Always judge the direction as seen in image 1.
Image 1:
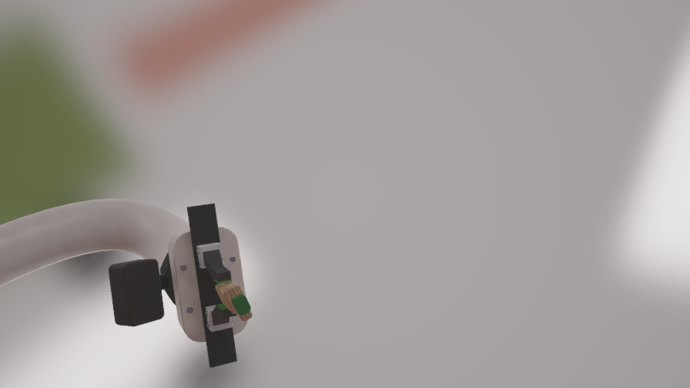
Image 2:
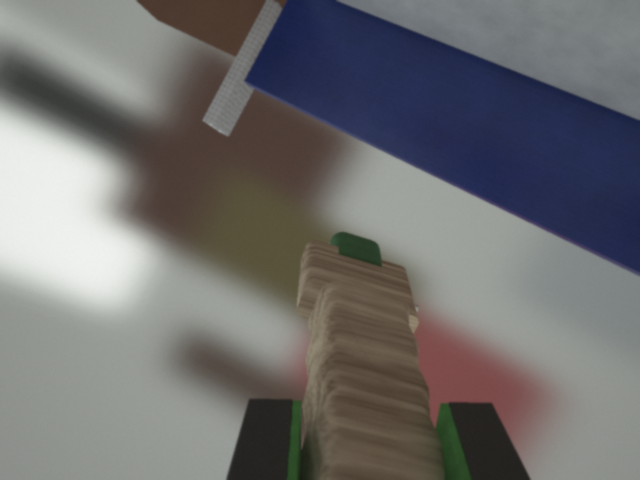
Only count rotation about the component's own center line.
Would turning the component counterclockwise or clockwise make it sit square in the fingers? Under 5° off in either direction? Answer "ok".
Clockwise
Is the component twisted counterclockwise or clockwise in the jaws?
Counterclockwise
